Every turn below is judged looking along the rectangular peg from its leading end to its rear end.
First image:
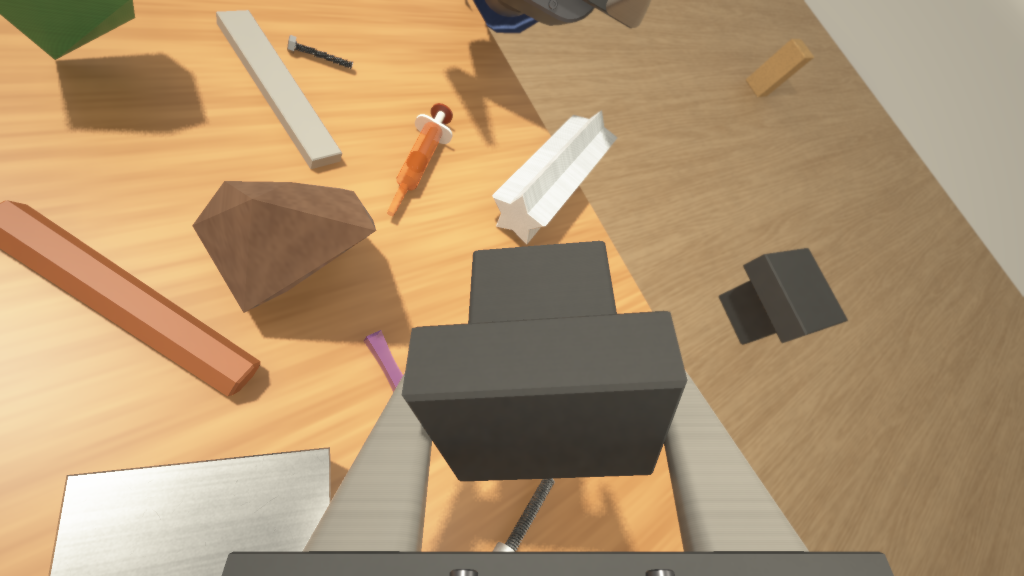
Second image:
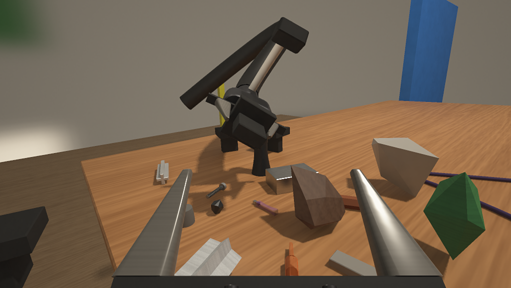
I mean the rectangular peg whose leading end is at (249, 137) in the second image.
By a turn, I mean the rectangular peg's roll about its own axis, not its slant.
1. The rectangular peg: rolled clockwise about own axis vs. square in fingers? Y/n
yes
